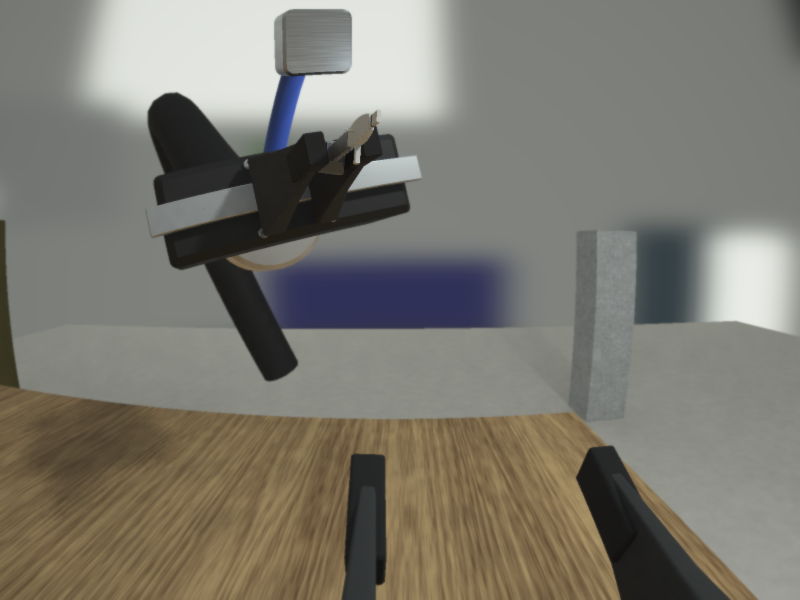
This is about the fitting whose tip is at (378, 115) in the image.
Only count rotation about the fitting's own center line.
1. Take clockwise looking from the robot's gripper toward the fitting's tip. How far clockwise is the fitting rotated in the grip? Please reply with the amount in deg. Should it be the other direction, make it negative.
-17.3
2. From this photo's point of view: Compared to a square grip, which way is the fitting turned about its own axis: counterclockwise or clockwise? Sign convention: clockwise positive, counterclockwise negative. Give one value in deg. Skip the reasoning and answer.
17.3
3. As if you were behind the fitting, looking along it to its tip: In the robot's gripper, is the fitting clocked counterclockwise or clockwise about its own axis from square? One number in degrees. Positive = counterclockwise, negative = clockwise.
17.3
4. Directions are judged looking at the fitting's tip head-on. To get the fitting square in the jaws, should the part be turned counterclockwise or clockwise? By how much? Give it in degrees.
counterclockwise, 17.3°
